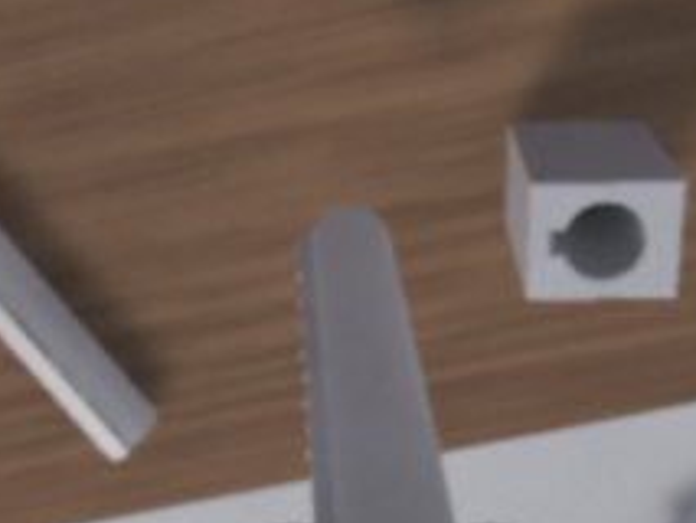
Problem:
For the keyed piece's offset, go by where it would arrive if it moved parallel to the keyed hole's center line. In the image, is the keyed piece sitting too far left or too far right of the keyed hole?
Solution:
Left
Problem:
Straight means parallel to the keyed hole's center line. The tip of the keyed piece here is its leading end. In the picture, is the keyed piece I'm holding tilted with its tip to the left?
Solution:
Yes
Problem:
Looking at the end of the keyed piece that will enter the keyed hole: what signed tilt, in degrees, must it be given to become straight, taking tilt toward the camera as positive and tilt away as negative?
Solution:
-7°
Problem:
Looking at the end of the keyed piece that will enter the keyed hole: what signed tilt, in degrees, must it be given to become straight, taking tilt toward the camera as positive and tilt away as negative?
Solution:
-7°
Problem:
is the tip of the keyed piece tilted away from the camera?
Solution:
no
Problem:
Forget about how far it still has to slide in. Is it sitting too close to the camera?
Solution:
Yes
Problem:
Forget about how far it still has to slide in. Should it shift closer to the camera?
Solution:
No
